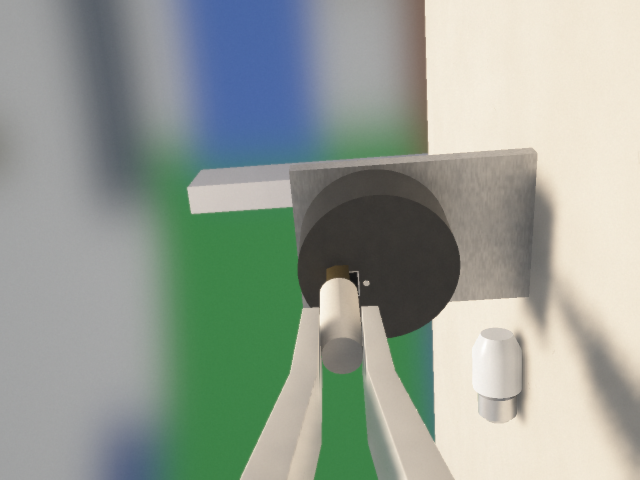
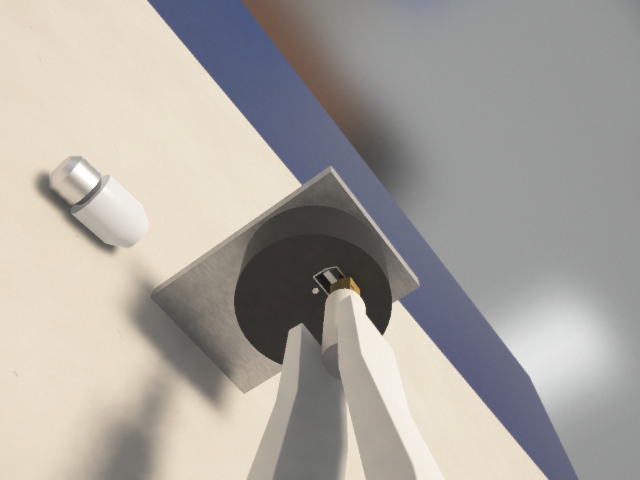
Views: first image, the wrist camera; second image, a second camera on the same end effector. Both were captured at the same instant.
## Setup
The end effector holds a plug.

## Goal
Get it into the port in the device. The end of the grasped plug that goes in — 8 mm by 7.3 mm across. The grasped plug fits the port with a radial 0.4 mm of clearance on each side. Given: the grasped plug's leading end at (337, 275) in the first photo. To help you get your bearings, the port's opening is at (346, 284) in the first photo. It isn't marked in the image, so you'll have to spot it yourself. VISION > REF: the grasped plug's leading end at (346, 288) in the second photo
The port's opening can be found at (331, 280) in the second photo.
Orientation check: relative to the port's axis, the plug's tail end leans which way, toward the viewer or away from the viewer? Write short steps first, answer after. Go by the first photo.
Tip at (337, 275)
30 mm back along its center line: (340, 328)
If it were straight, that would be at (338, 324)
The difference has a component of 3.8 px away from the viewer
At about 2.92 px/mm, that's 3.8 / 2.92 = 1.3 mm
Its tail end leans asin(1.3 / 30) = 2° that way, so its tip points toward the viewer
Final answer: Away
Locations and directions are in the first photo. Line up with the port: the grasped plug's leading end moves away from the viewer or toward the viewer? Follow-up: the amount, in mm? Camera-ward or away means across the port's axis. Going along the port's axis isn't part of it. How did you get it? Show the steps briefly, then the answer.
The first photo: tip at (337, 275), port at (346, 284)
The second photo: tip at (346, 288), port at (331, 280)
Let g be the gap along the axis, d the offset away from the first photo's camera, and s the offset to the right in the first photo
s ≈ -2.8 mm
In the first photo it looks -3.0 mm out along the axis: 0.49 g + 0.87 d + 0.01 s = -3.0
In the second photo it looks 2.8 mm out along the axis: 0.48 g - 0.73 d + 0.49 s = 2.8
Solving: g = 1.9 mm, d = -4.5 mm
Final answer: Away, 4.5 mm
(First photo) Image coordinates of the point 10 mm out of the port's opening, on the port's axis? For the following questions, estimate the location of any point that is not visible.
(346, 299)
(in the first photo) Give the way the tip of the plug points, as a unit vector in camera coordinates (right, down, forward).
[0.00, -0.46, 0.89]
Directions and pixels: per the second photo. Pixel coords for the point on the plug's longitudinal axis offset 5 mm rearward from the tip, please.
(345, 295)
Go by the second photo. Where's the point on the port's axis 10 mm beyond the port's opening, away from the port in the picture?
(331, 295)
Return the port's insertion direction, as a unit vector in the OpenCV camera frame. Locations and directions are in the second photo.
[0.02, -0.42, 0.91]
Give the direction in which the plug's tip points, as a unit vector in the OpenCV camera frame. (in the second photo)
[0.06, -0.40, 0.92]
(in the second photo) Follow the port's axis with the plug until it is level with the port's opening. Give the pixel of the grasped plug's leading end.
(345, 285)
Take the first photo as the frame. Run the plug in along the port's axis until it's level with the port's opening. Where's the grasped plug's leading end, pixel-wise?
(337, 272)
